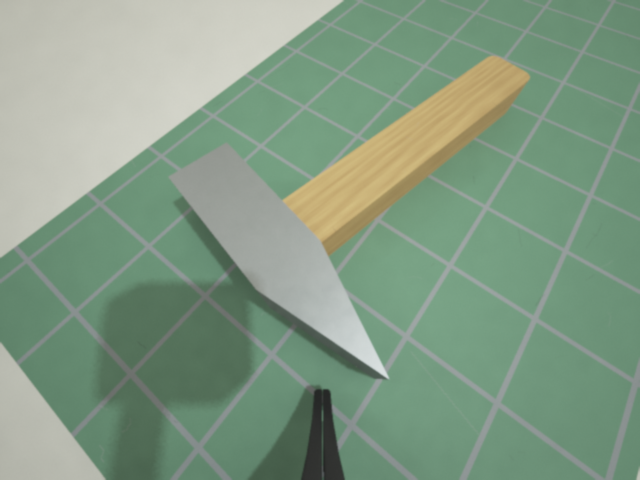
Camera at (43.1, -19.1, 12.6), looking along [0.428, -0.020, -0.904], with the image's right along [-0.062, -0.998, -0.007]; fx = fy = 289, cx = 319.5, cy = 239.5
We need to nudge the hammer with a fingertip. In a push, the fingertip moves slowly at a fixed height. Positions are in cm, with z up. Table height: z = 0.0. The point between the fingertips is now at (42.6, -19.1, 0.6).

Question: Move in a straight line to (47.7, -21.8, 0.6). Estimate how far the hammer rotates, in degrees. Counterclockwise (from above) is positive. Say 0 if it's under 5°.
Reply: 37
